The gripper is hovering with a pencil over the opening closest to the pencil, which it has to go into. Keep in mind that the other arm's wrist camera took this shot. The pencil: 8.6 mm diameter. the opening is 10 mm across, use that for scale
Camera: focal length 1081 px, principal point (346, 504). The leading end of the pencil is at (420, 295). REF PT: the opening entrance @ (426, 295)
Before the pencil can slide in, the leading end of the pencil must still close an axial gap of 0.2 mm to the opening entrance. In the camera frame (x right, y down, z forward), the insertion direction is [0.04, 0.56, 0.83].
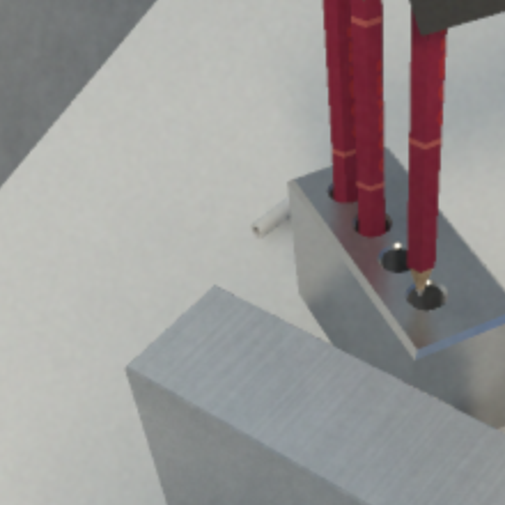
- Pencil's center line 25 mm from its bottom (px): (422, 231)
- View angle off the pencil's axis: 40 degrees
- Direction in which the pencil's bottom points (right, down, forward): [0.04, 0.48, 0.88]
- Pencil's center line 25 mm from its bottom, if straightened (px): (421, 224)
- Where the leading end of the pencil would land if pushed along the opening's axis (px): (420, 295)
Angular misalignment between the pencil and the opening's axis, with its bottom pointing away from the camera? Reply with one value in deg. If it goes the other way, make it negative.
+5
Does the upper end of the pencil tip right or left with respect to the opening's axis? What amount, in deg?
0 degrees
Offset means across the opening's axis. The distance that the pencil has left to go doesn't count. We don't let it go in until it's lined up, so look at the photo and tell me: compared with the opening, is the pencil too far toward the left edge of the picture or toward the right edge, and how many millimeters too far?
Toward the left edge, 2 mm
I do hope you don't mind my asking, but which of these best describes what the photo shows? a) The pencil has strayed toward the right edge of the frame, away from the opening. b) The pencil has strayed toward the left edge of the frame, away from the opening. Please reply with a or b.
b
